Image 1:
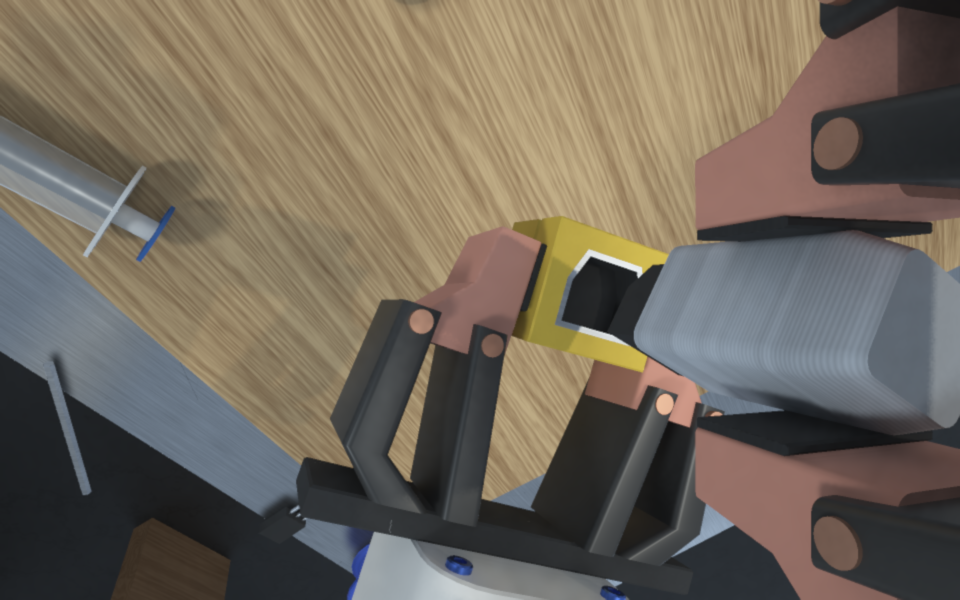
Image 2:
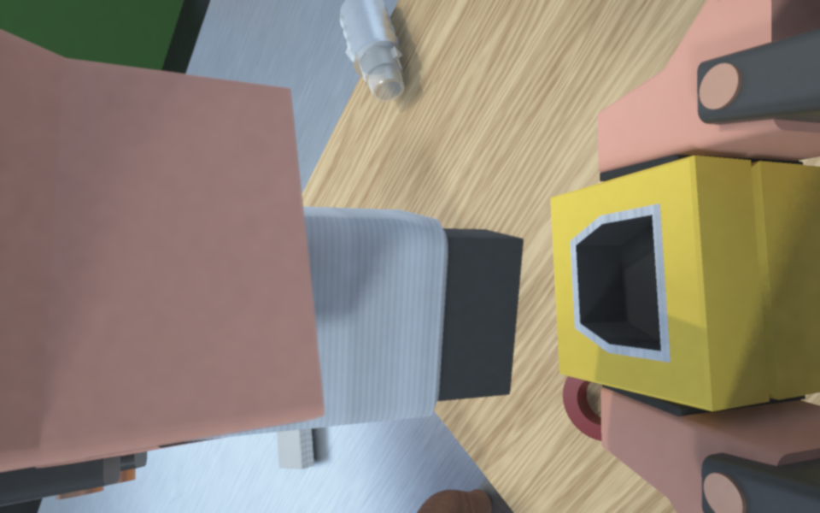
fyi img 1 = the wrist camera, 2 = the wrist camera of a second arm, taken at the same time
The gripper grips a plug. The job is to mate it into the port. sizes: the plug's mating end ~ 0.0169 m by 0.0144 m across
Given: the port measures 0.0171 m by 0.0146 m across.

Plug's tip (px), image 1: (659, 317)
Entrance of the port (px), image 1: (605, 297)
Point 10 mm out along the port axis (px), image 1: (632, 300)
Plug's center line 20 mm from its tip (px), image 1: (751, 325)
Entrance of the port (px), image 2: (613, 283)
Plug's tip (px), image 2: (487, 301)
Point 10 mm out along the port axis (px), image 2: (553, 285)
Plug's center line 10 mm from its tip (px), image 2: (406, 303)
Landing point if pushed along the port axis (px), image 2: (627, 294)
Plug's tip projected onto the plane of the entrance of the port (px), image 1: (595, 306)

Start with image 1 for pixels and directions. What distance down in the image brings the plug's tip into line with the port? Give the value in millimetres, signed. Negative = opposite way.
-2

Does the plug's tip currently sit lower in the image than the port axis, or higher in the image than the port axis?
Lower

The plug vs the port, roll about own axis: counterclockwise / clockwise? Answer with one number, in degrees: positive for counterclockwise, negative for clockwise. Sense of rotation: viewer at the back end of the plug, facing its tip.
-13.2

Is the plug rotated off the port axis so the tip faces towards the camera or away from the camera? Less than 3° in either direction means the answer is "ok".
ok

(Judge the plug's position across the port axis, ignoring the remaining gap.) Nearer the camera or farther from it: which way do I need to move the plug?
Farther from it.

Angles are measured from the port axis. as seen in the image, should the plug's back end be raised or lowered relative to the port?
it should be lowered.

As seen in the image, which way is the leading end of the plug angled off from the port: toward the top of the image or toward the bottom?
bottom
